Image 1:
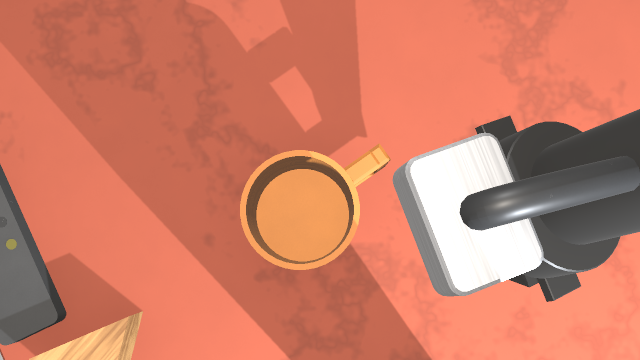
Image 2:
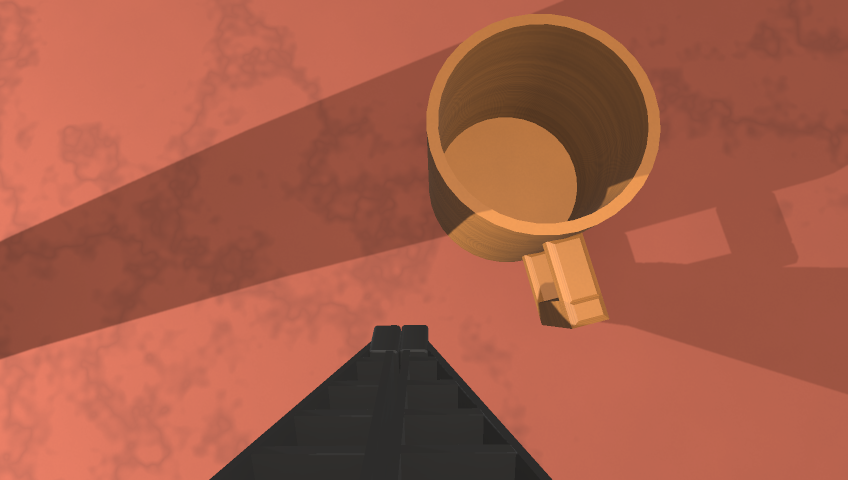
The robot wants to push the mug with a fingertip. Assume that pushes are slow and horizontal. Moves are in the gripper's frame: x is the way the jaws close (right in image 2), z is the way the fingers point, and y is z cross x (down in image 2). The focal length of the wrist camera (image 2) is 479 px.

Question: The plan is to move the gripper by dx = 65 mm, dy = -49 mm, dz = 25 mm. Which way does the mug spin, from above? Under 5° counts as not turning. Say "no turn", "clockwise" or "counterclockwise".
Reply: counterclockwise

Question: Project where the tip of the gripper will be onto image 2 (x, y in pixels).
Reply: (601, 175)
